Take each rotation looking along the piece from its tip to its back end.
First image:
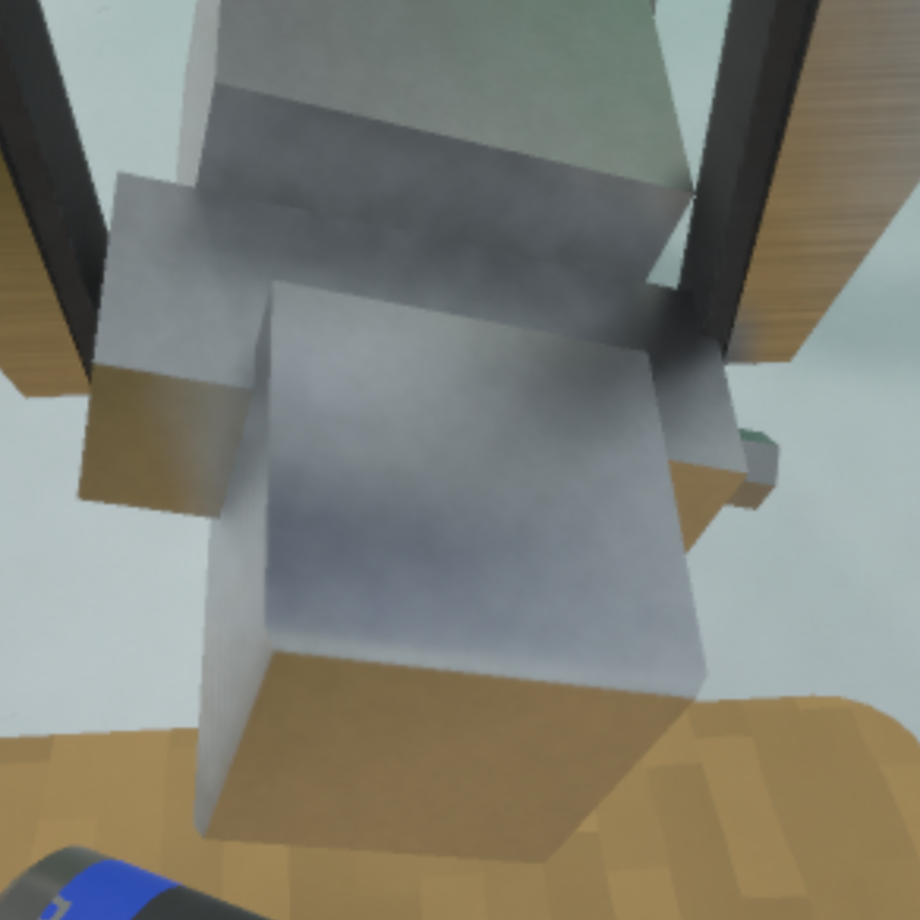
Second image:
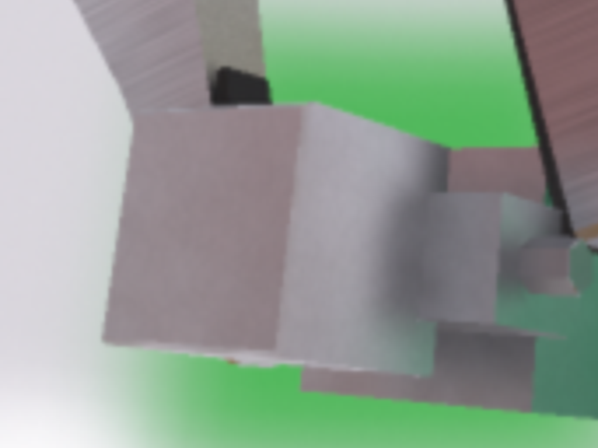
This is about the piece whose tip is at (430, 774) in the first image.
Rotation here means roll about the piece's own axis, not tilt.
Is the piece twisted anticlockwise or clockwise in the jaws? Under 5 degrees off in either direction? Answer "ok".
Clockwise
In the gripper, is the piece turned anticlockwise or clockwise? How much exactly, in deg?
18.0 degrees clockwise
